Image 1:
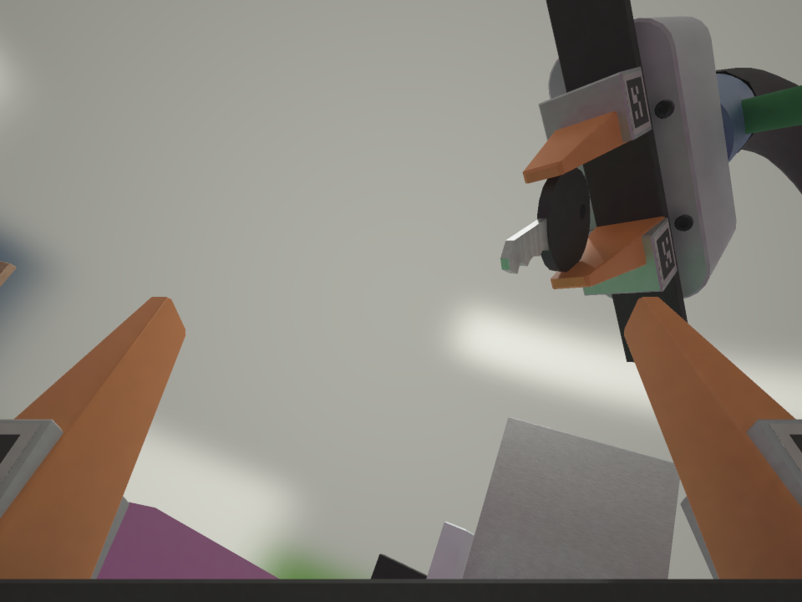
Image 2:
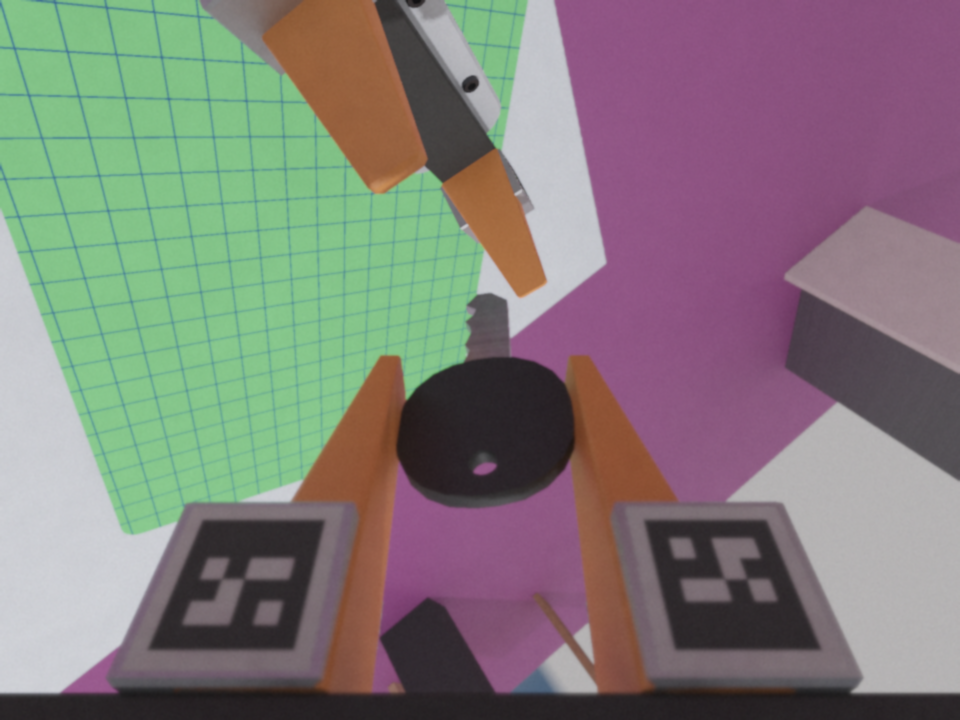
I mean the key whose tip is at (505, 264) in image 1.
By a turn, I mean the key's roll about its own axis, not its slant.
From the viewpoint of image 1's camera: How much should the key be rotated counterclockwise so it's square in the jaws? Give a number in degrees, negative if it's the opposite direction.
10
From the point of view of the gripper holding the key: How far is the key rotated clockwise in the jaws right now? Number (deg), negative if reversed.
-10
